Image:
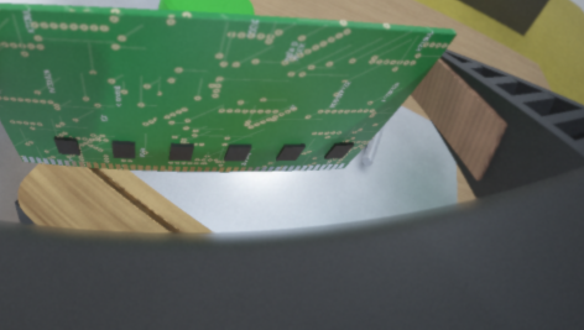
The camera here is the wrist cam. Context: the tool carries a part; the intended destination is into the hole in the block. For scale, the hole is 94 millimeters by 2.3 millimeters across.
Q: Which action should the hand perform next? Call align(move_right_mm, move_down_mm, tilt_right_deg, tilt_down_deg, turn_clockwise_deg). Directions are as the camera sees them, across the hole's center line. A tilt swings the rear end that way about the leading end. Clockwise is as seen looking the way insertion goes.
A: align(3.1, 15.3, 0, 5, 37)
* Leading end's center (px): (189, 170)
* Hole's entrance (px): (189, 241)
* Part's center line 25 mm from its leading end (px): (200, 126)
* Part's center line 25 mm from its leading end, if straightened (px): (199, 134)
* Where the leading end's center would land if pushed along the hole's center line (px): (180, 199)
